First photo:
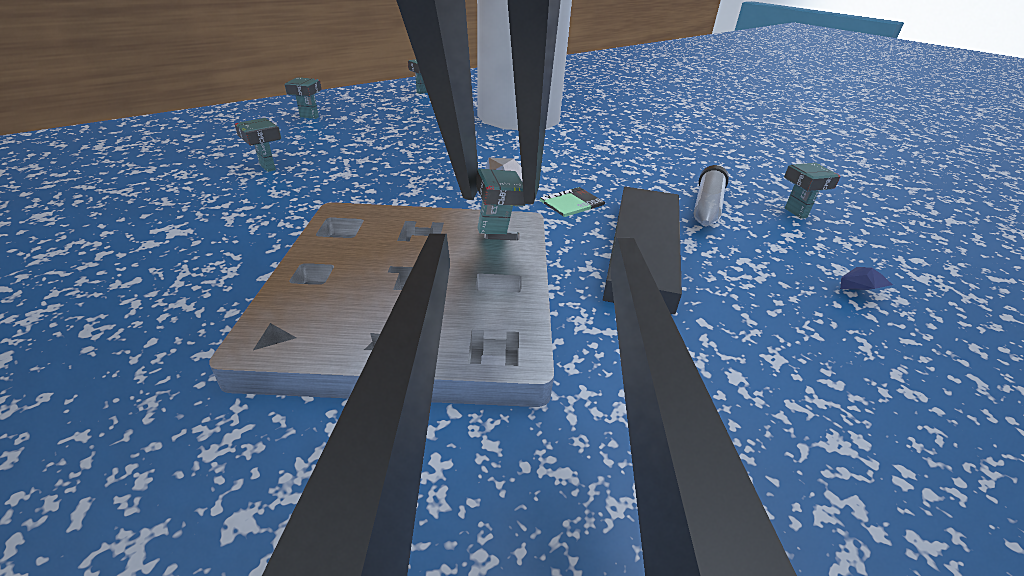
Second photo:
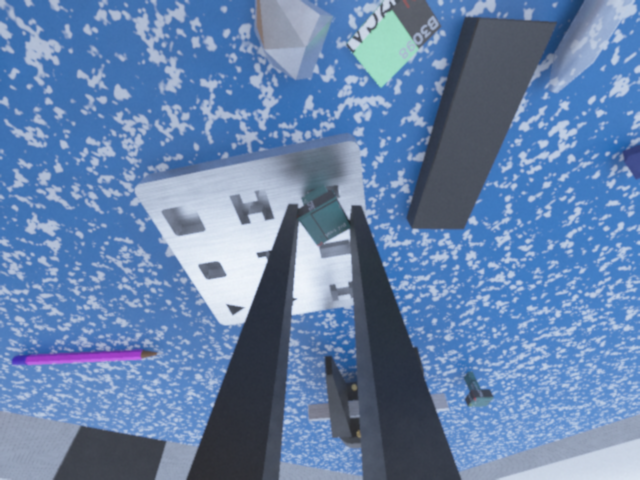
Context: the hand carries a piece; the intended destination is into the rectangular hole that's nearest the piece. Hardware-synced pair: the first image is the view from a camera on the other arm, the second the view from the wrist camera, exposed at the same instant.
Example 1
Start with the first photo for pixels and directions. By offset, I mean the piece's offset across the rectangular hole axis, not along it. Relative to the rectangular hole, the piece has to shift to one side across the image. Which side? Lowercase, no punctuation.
right
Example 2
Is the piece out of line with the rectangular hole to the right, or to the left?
left
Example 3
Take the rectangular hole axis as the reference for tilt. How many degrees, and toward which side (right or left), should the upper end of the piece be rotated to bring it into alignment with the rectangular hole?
9° to the left
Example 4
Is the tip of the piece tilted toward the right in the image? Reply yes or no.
no
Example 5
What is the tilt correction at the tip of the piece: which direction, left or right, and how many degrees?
Right, 9°
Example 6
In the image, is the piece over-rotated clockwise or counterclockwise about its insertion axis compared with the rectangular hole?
counterclockwise
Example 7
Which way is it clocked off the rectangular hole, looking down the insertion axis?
Counterclockwise
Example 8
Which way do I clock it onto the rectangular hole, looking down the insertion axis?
Clockwise
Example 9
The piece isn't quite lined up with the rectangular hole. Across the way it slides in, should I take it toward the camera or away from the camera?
toward
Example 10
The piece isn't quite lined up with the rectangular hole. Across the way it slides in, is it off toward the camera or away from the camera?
away
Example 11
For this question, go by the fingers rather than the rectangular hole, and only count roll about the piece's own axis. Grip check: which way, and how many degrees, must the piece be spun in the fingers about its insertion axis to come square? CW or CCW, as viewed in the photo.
CW 29°
